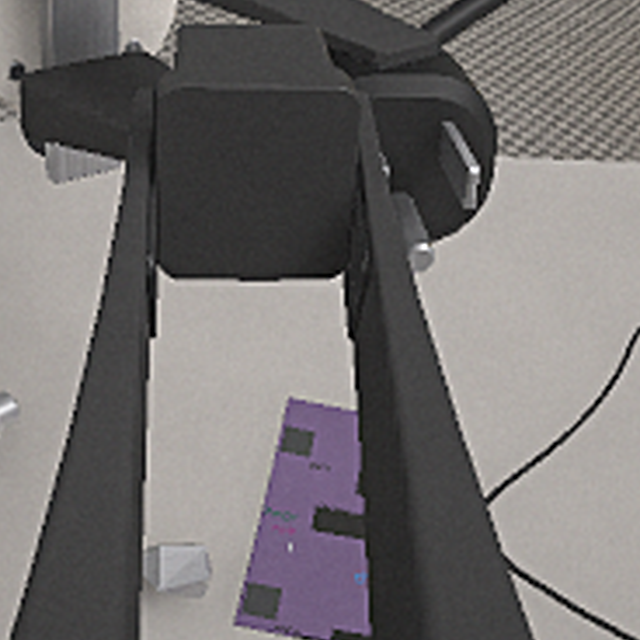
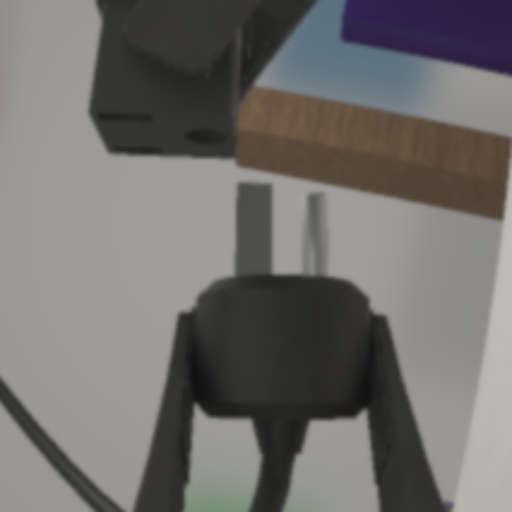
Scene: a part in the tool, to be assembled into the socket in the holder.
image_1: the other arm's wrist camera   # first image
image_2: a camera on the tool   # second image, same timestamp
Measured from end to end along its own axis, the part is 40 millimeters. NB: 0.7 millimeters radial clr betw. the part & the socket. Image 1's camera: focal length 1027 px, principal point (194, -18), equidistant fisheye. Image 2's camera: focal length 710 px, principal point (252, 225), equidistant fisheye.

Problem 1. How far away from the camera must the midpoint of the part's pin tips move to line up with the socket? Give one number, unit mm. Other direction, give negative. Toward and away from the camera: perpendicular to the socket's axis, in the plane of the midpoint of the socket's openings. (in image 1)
-25.2
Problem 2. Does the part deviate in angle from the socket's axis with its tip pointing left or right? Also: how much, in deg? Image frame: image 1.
Right, 1°
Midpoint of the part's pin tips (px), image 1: (423, 224)
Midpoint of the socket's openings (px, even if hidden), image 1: (247, 100)
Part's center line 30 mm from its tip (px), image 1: (387, 137)
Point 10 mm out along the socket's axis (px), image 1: (244, 71)
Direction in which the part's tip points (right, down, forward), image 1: [-0.01, 0.26, -0.97]
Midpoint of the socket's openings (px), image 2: (165, 135)
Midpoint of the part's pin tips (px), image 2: (282, 194)
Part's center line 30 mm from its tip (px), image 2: (281, 361)
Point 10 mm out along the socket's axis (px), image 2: (160, 200)
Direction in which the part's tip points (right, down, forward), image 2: [0.02, -0.97, 0.26]
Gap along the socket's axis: 0.4 mm
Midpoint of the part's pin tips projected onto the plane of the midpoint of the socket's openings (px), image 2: (282, 192)
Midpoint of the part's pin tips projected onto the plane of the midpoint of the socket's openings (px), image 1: (424, 225)
